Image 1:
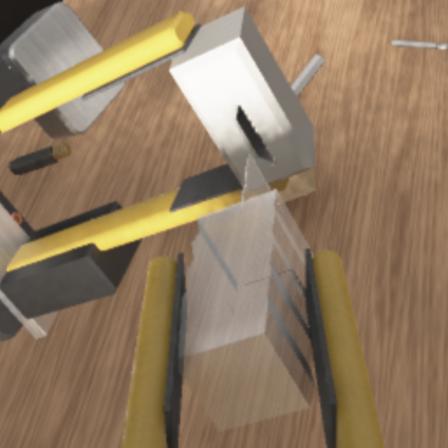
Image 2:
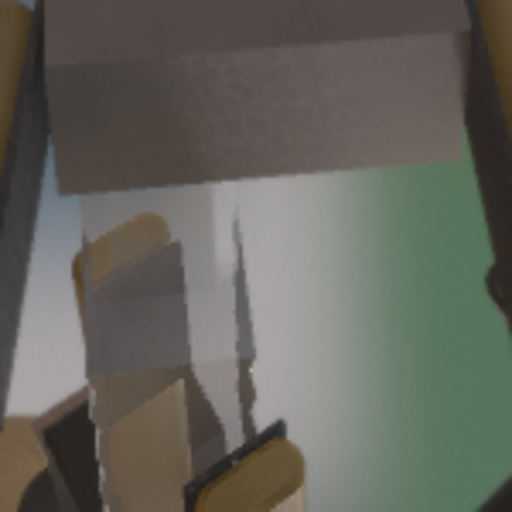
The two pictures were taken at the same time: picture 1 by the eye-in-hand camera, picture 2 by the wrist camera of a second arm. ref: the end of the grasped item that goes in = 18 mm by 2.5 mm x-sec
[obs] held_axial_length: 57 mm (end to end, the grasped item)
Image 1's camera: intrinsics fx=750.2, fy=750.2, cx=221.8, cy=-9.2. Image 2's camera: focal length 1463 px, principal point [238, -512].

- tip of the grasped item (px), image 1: [262, 183]
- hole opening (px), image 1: [252, 137]
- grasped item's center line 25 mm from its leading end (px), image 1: [254, 255]
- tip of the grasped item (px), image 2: [157, 181]
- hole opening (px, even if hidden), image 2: [208, 108]
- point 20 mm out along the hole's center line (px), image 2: [211, 222]
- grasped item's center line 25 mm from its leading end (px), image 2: [167, 314]
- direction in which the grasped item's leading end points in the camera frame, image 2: [-0.02, -0.87, -0.49]
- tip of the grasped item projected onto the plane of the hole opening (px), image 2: [153, 111]
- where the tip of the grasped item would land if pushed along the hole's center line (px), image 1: [264, 155]
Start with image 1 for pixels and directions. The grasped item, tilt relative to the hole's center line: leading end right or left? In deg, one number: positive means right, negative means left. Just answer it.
+1
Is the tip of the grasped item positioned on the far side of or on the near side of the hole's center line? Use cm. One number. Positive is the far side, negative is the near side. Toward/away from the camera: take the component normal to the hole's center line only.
+0.50
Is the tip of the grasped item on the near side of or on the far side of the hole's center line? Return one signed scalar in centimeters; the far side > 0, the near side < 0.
+0.50
